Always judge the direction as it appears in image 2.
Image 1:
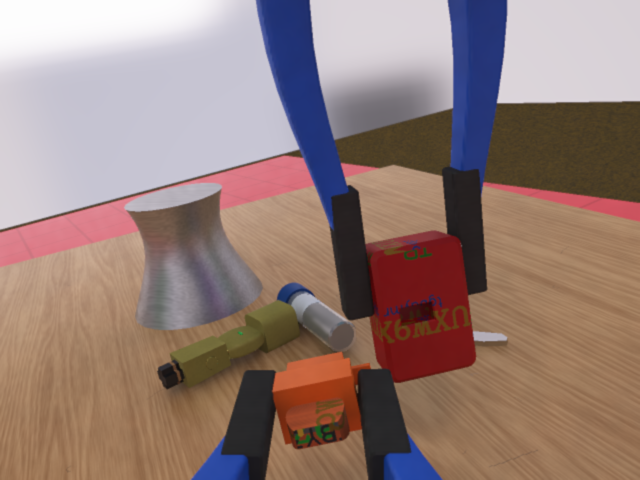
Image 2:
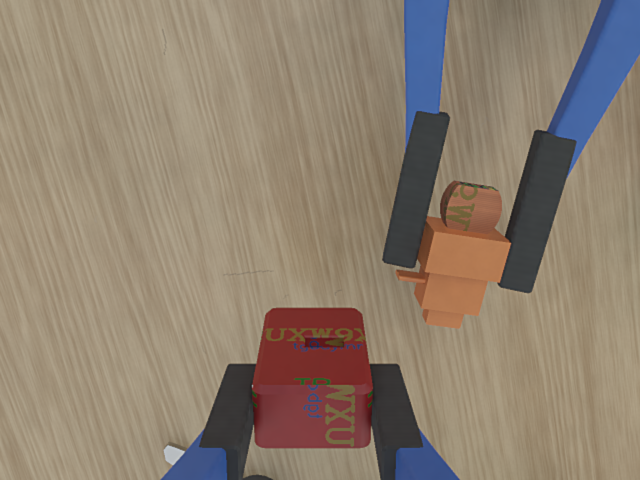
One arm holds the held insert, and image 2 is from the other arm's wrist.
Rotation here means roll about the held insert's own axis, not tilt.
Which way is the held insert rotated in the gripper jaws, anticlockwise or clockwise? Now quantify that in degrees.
12 degrees anticlockwise
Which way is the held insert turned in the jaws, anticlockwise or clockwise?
anticlockwise
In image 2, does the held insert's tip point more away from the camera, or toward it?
away
